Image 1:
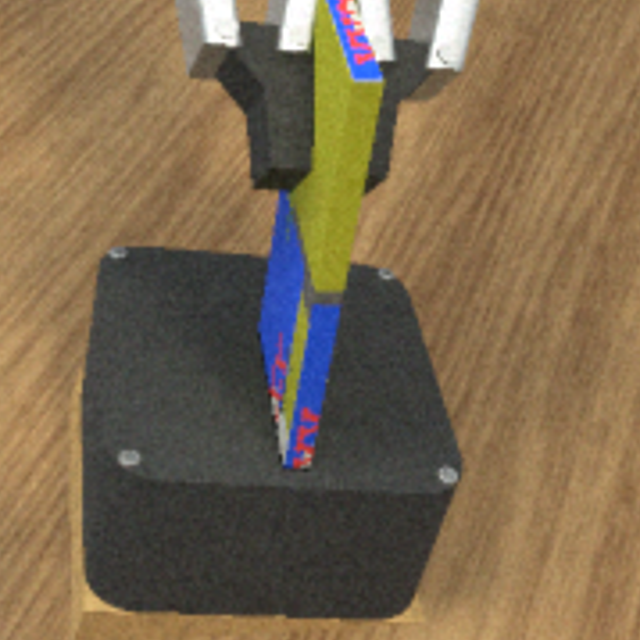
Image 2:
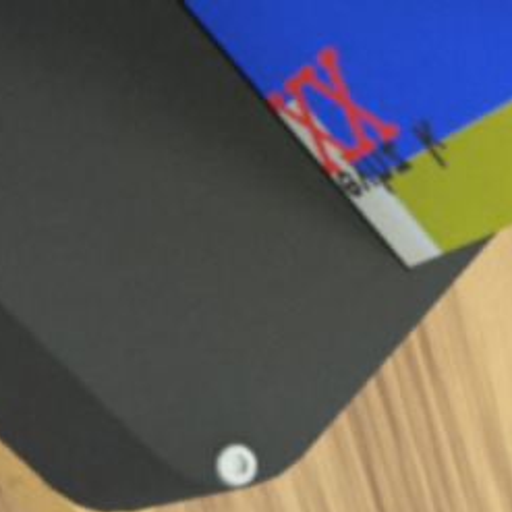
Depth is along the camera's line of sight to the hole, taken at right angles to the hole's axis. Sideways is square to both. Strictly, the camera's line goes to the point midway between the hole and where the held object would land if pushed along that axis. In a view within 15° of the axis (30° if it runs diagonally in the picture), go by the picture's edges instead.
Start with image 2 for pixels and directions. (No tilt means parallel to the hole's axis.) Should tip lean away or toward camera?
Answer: toward
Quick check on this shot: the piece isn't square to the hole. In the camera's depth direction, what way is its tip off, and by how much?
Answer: Away from the camera, 4°
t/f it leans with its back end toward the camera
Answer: true
